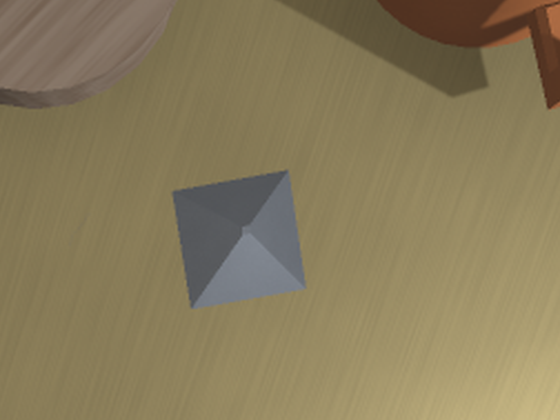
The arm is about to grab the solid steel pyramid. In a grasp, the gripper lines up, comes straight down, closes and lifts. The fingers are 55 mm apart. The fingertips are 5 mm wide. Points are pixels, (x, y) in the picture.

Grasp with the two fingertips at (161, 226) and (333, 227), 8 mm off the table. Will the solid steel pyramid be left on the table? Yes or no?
Yes
